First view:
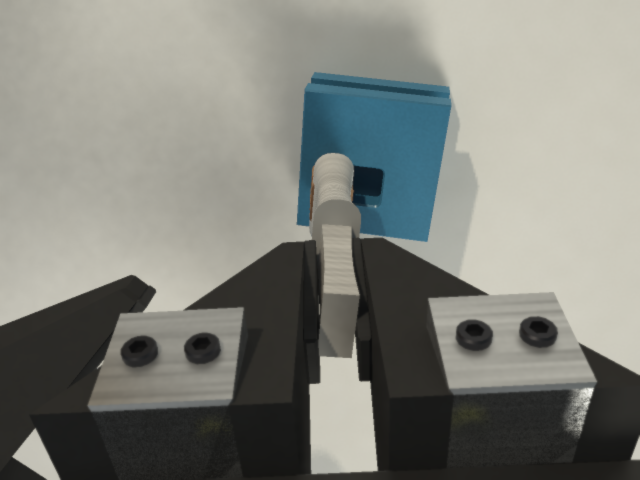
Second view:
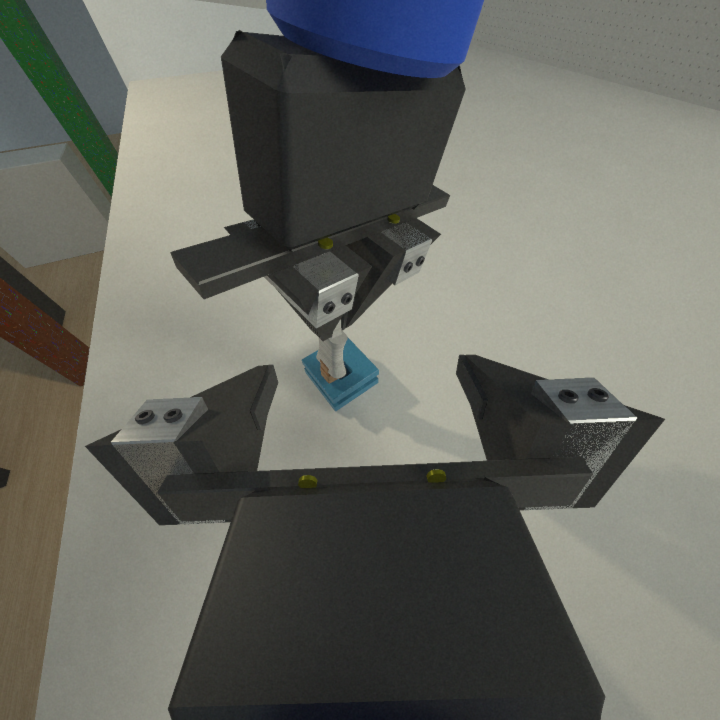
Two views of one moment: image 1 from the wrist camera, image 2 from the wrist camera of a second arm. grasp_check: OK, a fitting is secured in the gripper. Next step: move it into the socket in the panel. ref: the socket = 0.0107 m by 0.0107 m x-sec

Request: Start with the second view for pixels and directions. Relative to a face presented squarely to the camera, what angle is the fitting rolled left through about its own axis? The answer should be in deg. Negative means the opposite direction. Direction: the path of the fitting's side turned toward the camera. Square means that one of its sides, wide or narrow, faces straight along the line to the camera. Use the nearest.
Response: -32
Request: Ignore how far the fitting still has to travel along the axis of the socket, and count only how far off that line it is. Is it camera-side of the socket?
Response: Yes.
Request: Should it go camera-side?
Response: No.
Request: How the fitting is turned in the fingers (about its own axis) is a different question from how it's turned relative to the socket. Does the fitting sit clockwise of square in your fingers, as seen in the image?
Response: Yes
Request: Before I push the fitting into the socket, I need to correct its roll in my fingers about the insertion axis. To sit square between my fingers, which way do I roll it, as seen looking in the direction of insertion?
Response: Counterclockwise
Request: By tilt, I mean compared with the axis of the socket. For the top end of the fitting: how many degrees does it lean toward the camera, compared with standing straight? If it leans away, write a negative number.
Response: -6°
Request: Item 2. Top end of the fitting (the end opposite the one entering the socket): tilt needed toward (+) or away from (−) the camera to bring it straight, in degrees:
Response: 6°
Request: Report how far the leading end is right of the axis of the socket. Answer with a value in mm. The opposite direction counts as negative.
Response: -7.4
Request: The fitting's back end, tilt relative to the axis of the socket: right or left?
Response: Right
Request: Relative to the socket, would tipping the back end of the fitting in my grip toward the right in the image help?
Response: No
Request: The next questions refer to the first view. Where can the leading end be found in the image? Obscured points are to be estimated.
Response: (330, 183)
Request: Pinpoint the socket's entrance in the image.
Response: (361, 186)
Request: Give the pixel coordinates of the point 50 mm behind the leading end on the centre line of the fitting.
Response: (335, 279)
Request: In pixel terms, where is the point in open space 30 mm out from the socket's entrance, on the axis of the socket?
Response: (349, 241)
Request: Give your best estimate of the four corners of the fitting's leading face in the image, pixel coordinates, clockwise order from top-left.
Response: (313, 165), (349, 167), (346, 201), (310, 198)
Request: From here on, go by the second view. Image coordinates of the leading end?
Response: (331, 375)
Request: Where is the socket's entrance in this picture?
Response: (341, 370)
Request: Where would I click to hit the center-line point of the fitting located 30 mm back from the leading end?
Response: (330, 341)
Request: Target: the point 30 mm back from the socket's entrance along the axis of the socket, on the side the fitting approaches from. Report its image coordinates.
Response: (338, 341)
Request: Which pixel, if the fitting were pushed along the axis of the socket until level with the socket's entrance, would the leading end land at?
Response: (331, 376)
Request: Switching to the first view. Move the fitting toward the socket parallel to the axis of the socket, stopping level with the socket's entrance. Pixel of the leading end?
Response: (330, 181)
